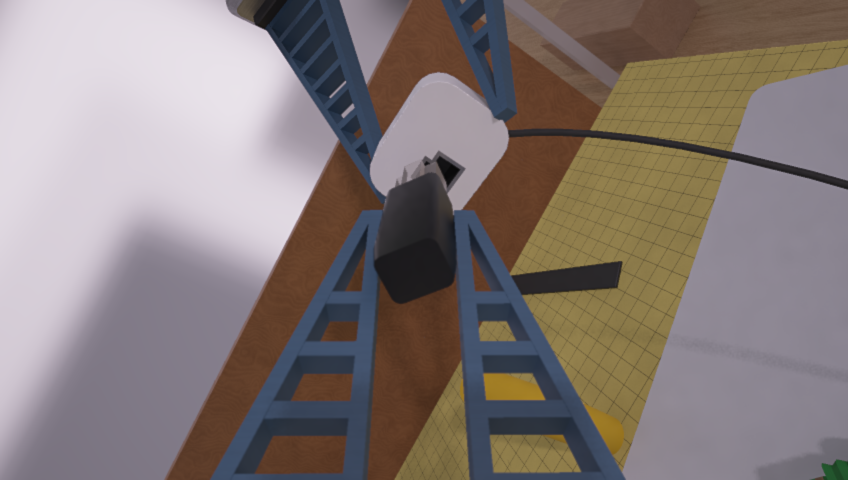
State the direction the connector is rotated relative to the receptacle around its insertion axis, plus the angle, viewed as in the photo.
clockwise, 32°
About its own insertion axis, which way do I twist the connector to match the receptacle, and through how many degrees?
Counterclockwise, through 32 degrees.
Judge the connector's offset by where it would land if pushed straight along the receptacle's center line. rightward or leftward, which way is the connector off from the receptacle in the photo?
leftward
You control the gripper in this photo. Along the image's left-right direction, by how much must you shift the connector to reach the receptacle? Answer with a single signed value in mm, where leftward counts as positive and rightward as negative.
-4.5 mm
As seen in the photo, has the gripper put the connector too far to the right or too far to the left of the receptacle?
It has put it too far to the left.
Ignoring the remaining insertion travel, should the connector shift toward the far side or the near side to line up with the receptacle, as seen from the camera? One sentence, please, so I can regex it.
It should shift toward the far side.
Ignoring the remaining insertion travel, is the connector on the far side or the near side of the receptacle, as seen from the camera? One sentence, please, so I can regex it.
It is on the near side.
